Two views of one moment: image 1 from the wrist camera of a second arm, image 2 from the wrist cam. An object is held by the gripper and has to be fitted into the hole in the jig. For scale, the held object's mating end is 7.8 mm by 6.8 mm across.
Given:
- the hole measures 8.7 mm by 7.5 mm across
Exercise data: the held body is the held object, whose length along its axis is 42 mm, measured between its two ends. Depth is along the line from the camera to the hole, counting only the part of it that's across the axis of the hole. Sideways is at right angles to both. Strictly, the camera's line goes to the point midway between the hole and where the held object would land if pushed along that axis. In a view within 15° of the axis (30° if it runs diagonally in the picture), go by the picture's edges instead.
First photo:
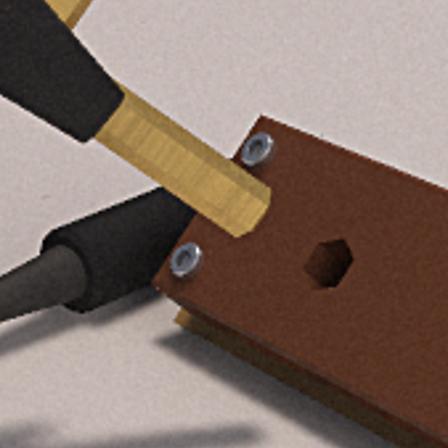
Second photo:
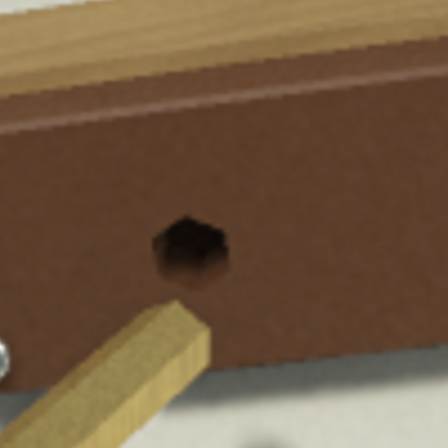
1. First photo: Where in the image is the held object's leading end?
(256, 215)
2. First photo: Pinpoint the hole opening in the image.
(327, 264)
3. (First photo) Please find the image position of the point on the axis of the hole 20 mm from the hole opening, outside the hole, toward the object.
(243, 195)
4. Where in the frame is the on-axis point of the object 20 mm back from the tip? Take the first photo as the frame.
(134, 130)
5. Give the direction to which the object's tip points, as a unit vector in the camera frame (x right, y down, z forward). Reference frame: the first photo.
[0.80, 0.54, 0.27]
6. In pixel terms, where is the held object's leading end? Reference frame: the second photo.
(179, 335)
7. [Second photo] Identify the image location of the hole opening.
(191, 254)
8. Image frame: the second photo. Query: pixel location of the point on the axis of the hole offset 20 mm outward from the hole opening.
(173, 343)
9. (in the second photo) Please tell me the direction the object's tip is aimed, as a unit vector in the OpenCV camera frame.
[0.50, -0.42, 0.76]
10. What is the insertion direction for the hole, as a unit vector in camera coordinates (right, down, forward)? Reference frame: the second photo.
[0.08, -0.41, 0.91]
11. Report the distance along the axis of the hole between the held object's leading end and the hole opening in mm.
16.3 mm
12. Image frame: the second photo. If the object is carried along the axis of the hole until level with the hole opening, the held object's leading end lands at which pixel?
(193, 263)
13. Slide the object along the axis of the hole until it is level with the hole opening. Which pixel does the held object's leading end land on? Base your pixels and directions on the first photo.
(324, 270)
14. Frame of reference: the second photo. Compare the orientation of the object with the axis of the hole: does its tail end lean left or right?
left
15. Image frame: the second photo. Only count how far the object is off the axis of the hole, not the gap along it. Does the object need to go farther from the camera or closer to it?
Closer to the camera, by 0.9 mm.
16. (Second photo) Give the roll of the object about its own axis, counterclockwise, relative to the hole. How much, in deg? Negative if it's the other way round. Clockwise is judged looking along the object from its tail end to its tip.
-10
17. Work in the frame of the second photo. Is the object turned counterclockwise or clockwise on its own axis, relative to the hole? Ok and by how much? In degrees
clockwise, 10°
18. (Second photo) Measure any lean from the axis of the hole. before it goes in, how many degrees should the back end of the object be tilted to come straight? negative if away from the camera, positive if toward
+9°
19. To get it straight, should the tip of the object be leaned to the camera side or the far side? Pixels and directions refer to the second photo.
Lean it 9° to the far side.
